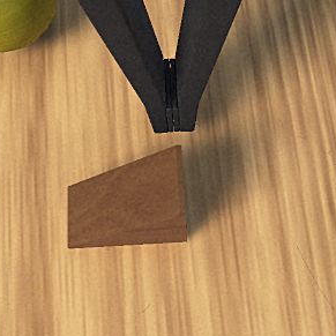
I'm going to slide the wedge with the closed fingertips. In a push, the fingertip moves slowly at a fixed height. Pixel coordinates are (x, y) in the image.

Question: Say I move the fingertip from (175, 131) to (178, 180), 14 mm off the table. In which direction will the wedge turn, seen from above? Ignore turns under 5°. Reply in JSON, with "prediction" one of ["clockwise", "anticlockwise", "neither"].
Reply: {"prediction": "clockwise"}
